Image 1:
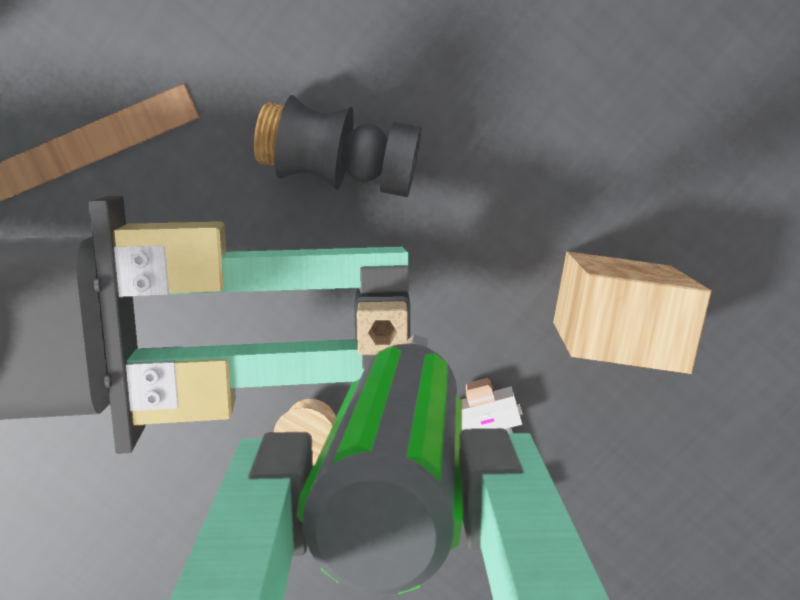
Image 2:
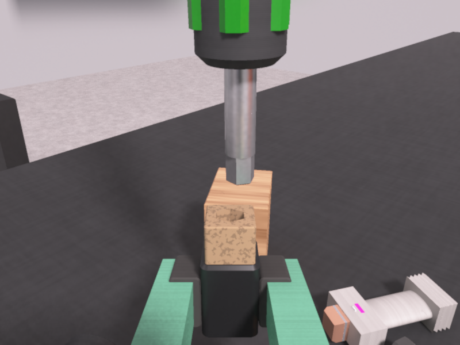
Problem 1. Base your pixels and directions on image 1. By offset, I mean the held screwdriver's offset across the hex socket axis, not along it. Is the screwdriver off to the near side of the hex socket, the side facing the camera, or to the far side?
far
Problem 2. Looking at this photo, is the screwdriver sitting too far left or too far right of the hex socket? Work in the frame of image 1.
It's sitting too far right.
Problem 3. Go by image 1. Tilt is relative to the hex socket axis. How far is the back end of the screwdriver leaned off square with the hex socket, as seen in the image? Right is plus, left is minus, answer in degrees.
-6.3°
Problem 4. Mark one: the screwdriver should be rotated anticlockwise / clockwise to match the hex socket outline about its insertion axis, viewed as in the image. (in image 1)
anticlockwise
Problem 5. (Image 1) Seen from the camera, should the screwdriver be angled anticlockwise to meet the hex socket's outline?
Yes
